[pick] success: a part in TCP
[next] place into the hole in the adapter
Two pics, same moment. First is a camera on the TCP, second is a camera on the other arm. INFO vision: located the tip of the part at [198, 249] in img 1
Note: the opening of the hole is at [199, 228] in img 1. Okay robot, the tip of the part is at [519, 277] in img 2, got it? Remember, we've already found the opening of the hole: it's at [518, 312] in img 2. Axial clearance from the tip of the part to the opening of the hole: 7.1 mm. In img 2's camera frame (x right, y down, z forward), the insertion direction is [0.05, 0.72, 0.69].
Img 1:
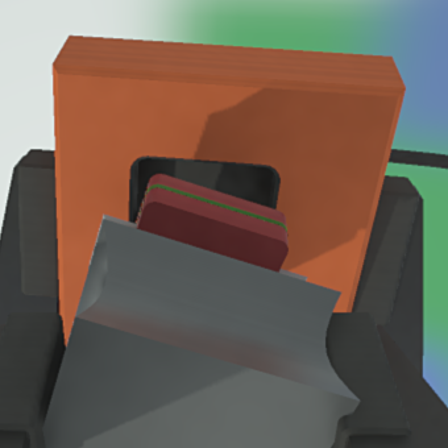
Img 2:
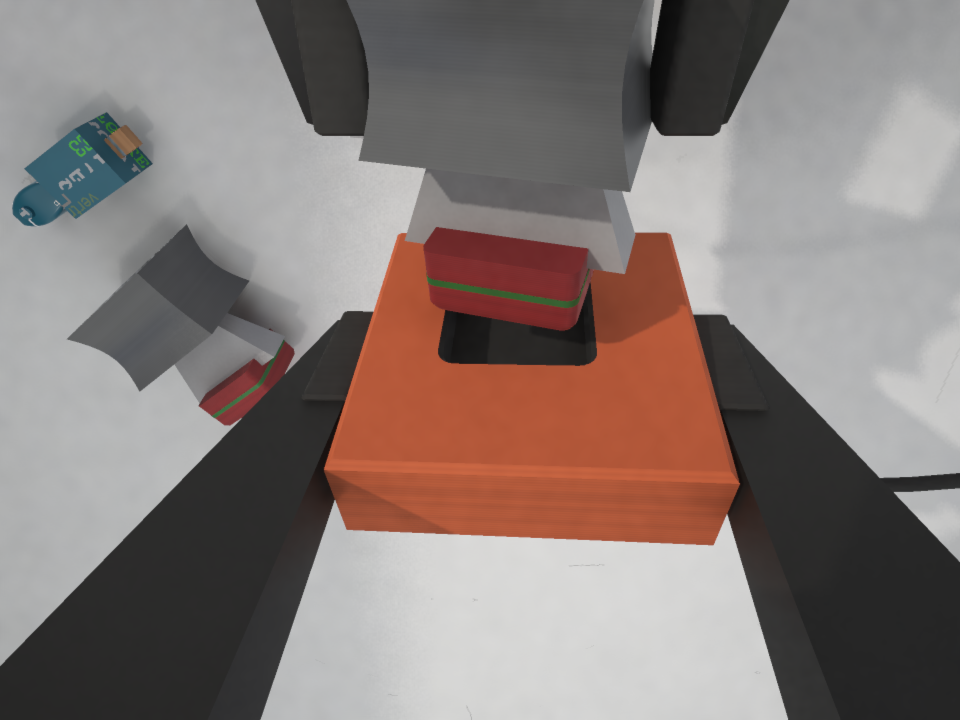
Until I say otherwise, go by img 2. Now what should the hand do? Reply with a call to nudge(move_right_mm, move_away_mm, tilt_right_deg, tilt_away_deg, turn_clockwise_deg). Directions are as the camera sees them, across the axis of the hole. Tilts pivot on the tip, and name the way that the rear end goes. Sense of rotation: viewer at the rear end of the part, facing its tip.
nudge(-0.1, -0.1, 0, 0, -14)
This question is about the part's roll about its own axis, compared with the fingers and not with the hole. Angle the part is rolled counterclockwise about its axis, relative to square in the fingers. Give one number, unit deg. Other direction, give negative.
-18
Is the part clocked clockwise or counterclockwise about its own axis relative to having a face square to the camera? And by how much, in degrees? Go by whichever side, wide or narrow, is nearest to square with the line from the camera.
Clockwise, 16°
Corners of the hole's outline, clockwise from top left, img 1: [134, 159], [277, 169], [258, 291], [130, 280]
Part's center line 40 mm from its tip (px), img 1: [183, 413]
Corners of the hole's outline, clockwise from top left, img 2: [456, 271], [585, 271], [593, 362], [440, 360]
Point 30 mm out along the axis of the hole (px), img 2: [517, 133]
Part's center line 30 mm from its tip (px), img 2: [518, 76]
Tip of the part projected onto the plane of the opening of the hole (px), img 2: [519, 312]
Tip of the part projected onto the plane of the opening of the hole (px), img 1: [200, 228]
